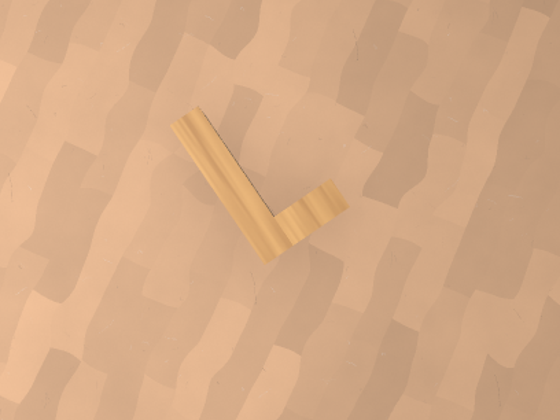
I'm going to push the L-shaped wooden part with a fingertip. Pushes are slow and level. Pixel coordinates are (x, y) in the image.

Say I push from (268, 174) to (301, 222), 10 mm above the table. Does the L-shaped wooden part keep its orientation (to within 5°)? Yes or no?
No

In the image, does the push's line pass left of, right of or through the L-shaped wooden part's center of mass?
Right of it

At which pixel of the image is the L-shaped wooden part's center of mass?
(256, 194)

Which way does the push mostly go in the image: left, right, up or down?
down
